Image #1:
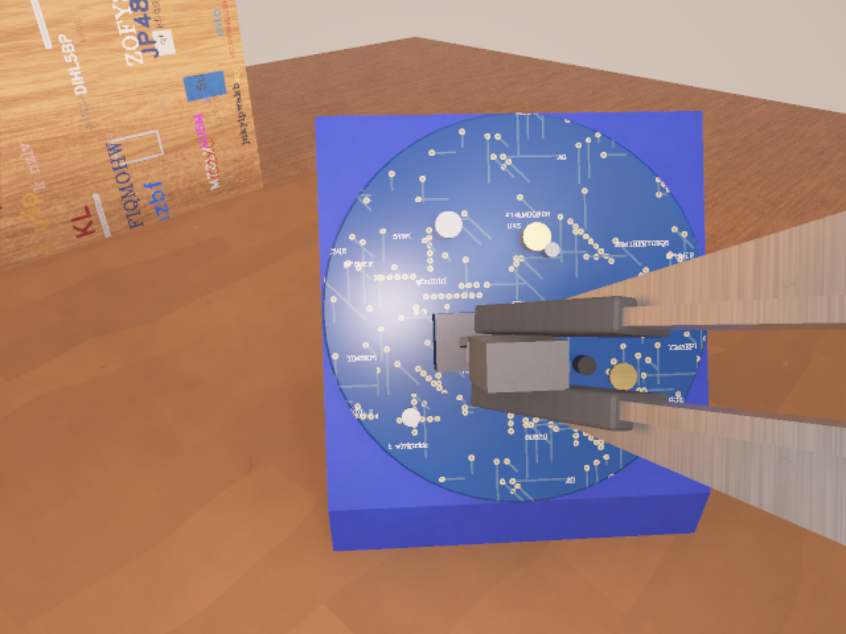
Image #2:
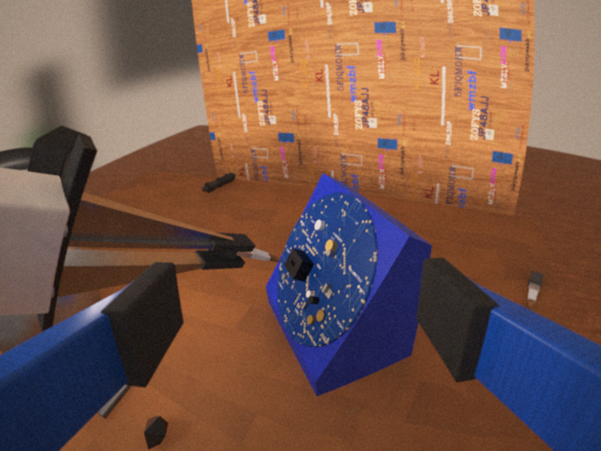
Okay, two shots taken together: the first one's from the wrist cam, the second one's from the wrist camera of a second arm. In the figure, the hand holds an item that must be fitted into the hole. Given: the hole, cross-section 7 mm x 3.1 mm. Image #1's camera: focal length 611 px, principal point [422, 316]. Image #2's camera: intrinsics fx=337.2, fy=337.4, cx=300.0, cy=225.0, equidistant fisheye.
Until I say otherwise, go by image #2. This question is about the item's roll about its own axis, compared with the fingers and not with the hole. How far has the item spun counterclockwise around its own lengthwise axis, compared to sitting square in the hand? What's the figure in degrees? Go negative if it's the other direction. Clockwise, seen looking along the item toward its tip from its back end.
5
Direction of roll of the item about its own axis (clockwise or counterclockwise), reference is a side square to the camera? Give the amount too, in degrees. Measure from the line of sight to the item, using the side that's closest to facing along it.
Unclear from this view: somewhere between 37° clockwise and 17° counterclockwise. A closer look or another angle would help.
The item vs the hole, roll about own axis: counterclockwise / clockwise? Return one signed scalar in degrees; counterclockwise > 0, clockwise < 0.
0
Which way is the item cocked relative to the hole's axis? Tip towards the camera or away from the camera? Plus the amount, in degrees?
0°
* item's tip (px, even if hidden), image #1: [478, 345]
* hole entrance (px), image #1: [472, 341]
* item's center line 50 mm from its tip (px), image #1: [523, 364]
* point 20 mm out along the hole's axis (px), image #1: [483, 346]
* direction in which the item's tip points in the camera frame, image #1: [-0.05, -0.02, 1.00]
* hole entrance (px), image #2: [292, 263]
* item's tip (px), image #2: [279, 259]
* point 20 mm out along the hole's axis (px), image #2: [268, 257]
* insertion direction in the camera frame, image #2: [0.82, 0.27, 0.50]
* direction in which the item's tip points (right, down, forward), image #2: [0.82, 0.27, 0.50]
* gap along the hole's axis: 11.4 mm
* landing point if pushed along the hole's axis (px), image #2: [292, 263]
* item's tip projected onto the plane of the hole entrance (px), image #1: [472, 342]
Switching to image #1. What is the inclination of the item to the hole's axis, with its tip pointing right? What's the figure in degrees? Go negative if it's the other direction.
0
